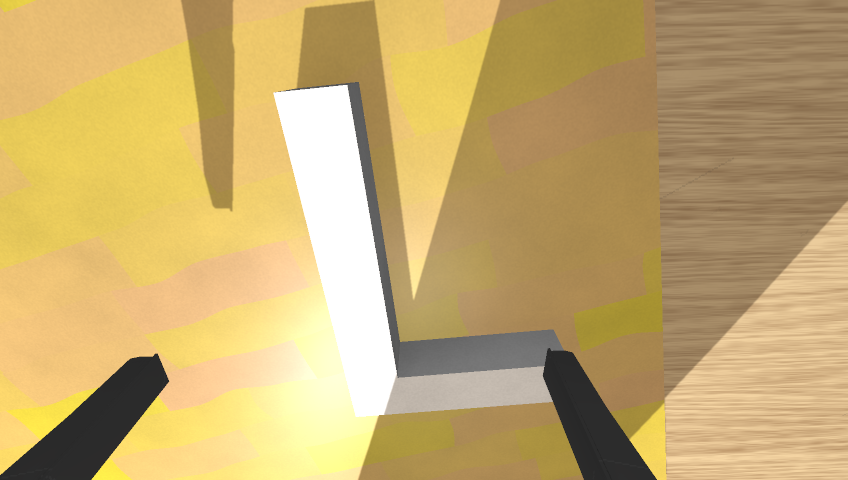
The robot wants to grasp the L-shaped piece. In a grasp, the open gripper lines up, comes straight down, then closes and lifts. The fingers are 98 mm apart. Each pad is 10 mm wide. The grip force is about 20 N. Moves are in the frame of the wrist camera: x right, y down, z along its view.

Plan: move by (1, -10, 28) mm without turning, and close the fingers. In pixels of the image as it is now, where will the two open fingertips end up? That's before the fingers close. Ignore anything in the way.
(225, 308) and (520, 304)

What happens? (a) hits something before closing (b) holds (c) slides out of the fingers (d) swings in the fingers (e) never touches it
b

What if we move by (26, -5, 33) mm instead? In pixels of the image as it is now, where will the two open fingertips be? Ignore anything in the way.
(305, 320) and (587, 316)
